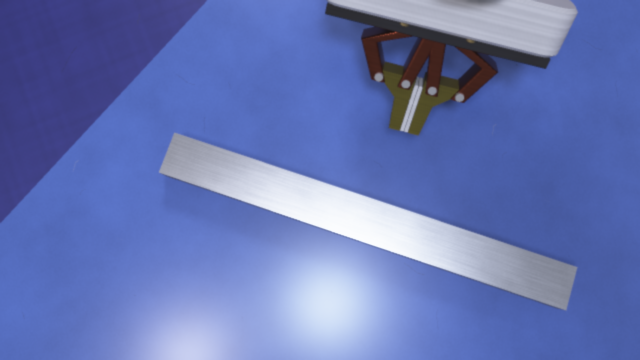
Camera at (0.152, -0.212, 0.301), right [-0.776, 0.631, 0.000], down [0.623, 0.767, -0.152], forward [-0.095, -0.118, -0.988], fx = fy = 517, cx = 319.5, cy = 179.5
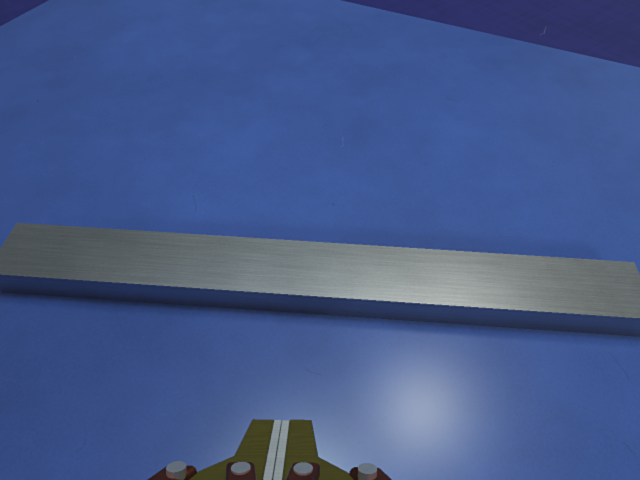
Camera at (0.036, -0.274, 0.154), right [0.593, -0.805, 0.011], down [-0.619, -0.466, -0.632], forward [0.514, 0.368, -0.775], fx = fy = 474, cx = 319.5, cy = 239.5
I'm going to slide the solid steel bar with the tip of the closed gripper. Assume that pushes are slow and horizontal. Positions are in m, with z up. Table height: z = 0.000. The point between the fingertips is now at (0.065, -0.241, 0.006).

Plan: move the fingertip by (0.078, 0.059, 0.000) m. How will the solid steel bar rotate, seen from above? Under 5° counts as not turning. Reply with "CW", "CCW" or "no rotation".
CW

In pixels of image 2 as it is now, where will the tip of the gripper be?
(289, 202)

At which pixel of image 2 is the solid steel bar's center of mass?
(315, 277)

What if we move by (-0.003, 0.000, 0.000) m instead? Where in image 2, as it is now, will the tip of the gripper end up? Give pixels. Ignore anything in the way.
(275, 448)

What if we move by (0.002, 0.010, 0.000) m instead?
(261, 414)
